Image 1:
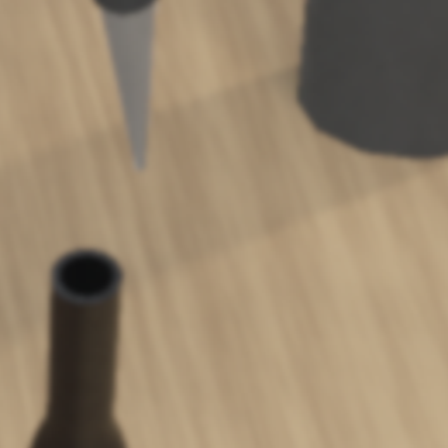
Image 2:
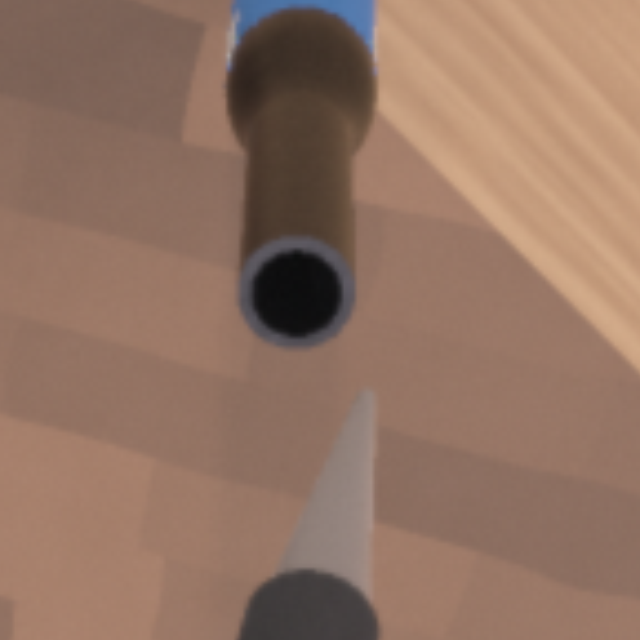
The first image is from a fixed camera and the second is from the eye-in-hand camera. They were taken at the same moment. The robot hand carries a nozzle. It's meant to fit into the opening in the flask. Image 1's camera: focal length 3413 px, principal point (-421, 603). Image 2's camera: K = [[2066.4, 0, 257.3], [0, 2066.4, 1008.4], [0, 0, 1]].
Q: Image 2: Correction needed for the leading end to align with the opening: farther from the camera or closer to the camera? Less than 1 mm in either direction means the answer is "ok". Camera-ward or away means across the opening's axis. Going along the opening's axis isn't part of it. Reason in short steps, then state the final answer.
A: Image 2: leading end at (366, 397), opening at (296, 294)
Image 1: leading end at (140, 167), opening at (86, 275)
Let g be the gap along the axis, d the offset away from image 2's camera, and s the offset to the right in image 2
s ≈ 7.3 mm
In image 2 it looks 9.5 mm out along the axis: 0.44 g + 0.9 d - 0.03 s = 9.5
In image 1 it looks 18.8 mm out along the axis: 0.65 g - 0.59 d - 0.48 s = 18.8
Solving: g = 30.6 mm, d = -4.1 mm
=> farther
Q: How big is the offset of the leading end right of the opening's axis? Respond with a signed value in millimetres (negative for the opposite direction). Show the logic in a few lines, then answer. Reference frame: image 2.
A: Leading end at (366, 397), opening at (296, 294)
Gap along the axis ≈ 30.6 mm
Pushed straight in, it lands at (363, 256)
Its miss has a component of 66.6 px right
Scale that way ≈ 9.12 px/mm
Offset = 66.6 / 9.12 = 7.3 mm
=> 7.3
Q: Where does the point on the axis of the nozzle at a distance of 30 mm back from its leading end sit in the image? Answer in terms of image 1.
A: (130, 34)
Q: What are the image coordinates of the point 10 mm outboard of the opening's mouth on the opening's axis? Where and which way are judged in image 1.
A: (88, 238)
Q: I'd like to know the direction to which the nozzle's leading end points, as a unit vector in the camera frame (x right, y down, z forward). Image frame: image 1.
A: [0.18, 0.64, 0.75]
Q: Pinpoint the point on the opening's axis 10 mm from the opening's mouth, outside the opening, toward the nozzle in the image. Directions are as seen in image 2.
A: (295, 338)
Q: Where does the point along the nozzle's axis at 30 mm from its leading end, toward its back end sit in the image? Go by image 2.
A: (325, 567)
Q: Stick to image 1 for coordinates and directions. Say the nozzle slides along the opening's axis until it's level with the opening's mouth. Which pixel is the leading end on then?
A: (133, 282)
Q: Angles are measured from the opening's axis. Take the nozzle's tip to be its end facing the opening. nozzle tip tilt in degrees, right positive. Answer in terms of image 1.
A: 6
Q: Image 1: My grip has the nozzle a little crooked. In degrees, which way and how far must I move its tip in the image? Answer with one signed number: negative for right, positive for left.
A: 6°
